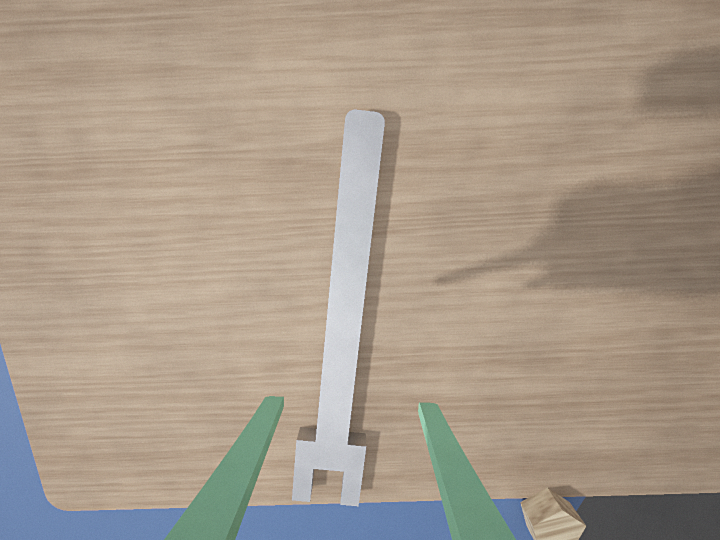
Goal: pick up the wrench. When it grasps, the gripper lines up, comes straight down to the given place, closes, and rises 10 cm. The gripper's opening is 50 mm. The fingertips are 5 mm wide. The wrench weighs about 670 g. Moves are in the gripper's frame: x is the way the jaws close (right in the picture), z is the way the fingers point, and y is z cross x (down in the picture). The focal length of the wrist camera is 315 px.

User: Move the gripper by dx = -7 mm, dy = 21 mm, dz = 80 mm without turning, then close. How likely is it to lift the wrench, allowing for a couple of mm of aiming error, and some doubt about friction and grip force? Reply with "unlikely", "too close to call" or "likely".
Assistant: unlikely

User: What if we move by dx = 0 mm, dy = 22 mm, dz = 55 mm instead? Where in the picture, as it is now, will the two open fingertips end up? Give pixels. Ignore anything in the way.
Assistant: [308, 374] and [398, 378]

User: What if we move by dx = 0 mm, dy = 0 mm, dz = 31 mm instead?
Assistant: [299, 360] and [406, 364]

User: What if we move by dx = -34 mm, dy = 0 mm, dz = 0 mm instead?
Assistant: [192, 397] and [327, 402]

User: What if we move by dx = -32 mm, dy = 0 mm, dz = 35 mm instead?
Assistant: [235, 353] and [339, 357]

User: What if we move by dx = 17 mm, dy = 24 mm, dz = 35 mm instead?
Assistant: [334, 401] and [435, 406]

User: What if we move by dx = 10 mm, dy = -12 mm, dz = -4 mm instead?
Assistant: [310, 379] and [452, 385]

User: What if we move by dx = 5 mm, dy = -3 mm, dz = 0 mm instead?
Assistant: [296, 394] and [431, 400]
